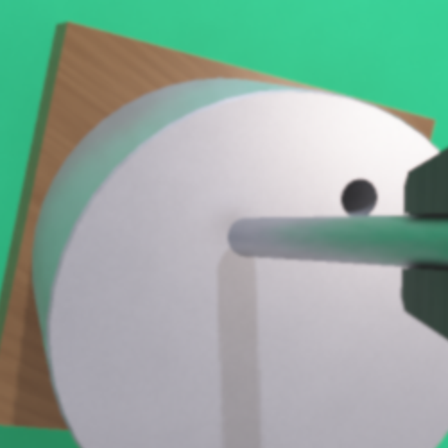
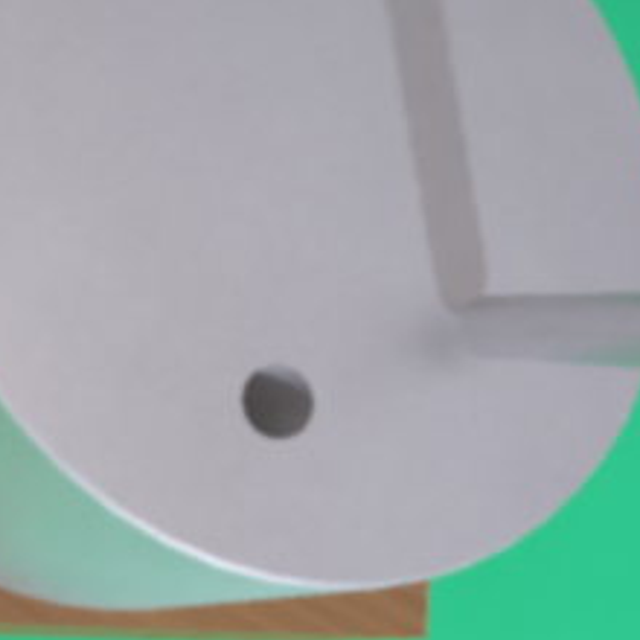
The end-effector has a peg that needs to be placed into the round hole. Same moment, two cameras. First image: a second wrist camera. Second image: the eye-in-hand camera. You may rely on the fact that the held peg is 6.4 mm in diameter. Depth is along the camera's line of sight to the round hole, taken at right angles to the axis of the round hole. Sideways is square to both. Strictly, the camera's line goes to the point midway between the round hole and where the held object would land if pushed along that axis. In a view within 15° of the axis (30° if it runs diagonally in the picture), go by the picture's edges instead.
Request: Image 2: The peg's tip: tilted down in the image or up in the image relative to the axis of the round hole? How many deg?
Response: up, 8°

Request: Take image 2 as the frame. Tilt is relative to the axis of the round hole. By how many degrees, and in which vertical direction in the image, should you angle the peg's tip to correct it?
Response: 8° down

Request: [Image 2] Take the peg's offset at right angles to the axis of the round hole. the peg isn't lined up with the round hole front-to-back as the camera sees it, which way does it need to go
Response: forward, toward the camera

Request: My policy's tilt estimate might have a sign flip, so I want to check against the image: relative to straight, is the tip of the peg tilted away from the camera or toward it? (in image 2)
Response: The tip is tilted away from the camera.
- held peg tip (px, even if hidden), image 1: [243, 237]
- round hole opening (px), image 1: [359, 198]
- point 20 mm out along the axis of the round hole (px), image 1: [406, 217]
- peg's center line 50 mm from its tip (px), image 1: [422, 241]
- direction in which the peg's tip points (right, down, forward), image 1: [-0.57, -0.01, 0.82]
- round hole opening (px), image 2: [278, 401]
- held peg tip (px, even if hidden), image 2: [484, 326]
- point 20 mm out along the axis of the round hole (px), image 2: [394, 368]
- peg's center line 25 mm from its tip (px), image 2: [606, 329]
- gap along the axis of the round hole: 3.2 mm
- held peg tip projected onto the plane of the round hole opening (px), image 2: [466, 332]
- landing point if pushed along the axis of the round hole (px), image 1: [238, 233]
